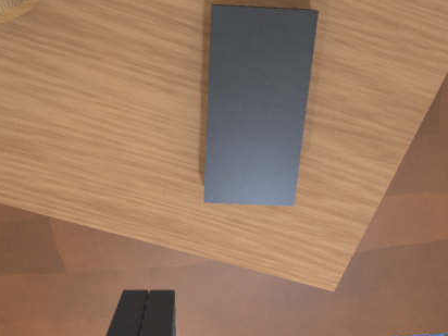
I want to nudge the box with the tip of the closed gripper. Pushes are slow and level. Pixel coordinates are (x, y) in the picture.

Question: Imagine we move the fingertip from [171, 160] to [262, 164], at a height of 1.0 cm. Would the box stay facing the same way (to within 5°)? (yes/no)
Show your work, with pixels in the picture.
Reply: In the picture, it goes mostly right.
The center of mass is at [254, 110].
The push's line passes below the center of mass.
Pushing right, below the center of mass, turns it counterclockwise.
Answer: no
